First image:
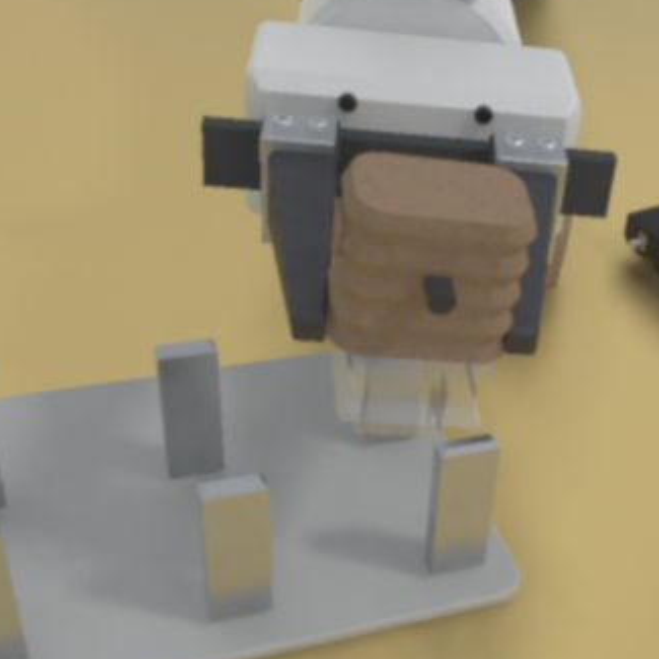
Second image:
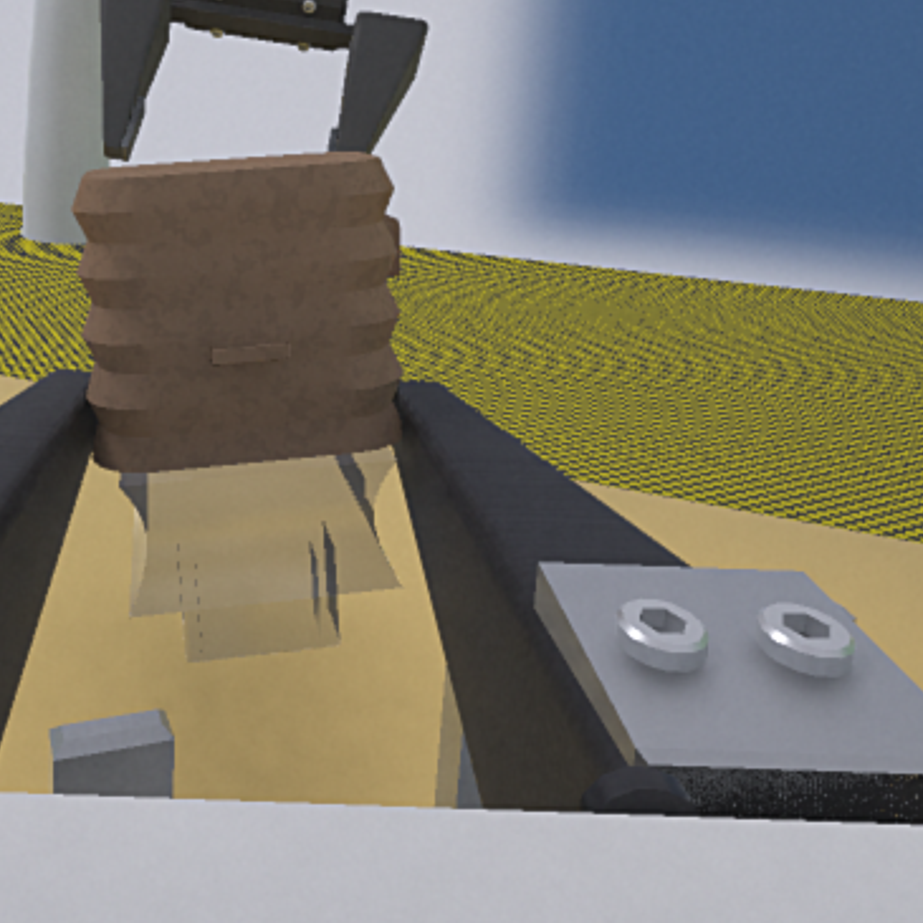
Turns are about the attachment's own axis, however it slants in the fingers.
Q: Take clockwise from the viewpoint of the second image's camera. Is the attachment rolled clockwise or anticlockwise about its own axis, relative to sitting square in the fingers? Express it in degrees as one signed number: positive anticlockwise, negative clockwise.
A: 6
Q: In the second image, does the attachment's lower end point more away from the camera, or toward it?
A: away
